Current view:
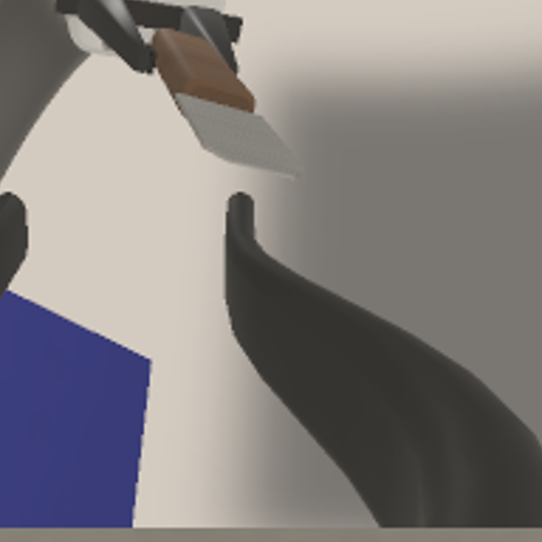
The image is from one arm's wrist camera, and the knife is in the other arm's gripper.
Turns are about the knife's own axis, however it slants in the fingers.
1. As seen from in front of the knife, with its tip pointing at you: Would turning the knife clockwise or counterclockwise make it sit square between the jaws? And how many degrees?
counterclockwise, 7°

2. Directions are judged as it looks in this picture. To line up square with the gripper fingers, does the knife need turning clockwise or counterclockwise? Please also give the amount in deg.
counterclockwise, 7°

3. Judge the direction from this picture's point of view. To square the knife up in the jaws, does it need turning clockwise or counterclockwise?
counterclockwise

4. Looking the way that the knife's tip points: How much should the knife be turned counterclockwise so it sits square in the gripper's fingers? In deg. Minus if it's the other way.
-7
